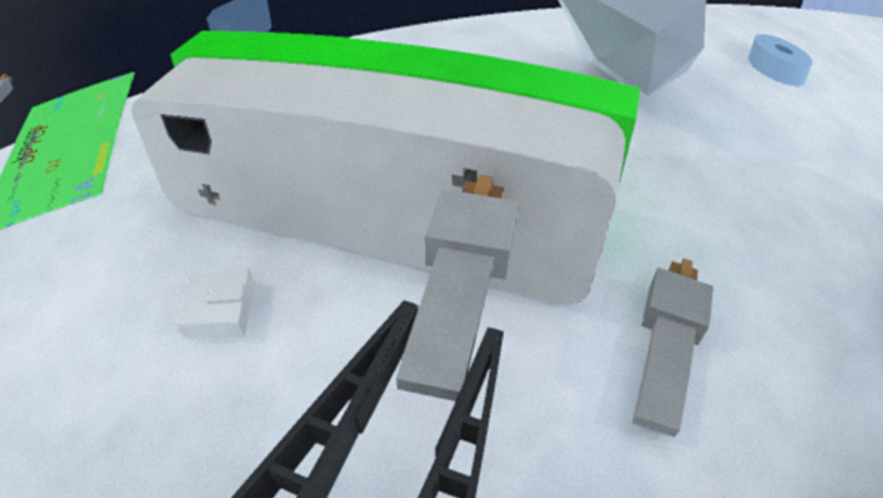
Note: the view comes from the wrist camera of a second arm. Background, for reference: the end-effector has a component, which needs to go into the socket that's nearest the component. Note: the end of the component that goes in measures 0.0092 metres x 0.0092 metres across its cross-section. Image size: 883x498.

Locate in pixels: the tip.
(485, 189)
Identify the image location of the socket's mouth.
(469, 183)
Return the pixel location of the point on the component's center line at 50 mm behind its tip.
(439, 352)
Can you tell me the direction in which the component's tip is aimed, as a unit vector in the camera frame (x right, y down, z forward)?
[0.24, -0.78, 0.57]
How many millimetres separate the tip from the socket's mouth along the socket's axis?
0.6 mm
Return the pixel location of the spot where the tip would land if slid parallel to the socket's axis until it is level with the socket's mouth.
(485, 187)
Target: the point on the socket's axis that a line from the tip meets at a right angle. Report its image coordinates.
(468, 185)
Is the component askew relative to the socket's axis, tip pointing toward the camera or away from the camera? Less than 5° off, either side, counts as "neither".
neither
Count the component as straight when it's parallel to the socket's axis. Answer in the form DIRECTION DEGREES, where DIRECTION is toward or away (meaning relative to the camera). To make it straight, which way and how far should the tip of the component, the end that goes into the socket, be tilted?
toward 2
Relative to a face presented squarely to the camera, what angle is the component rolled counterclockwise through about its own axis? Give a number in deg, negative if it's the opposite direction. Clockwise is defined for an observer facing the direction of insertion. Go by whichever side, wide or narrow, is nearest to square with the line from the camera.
9
